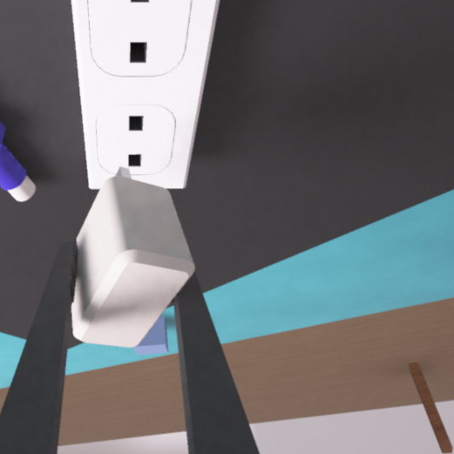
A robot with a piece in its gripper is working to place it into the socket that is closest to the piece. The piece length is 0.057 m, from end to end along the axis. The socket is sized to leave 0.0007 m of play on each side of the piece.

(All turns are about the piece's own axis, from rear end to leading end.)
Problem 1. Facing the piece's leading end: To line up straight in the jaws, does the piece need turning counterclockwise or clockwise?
Clockwise

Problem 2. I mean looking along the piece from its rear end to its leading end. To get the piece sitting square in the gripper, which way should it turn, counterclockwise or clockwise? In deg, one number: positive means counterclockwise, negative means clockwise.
23

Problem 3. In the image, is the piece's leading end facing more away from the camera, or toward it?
Away

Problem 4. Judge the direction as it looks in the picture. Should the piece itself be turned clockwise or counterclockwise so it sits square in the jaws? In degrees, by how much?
23° counterclockwise

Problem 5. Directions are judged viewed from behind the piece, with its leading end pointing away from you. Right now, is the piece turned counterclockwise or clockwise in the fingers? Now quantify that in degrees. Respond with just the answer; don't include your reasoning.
23° clockwise
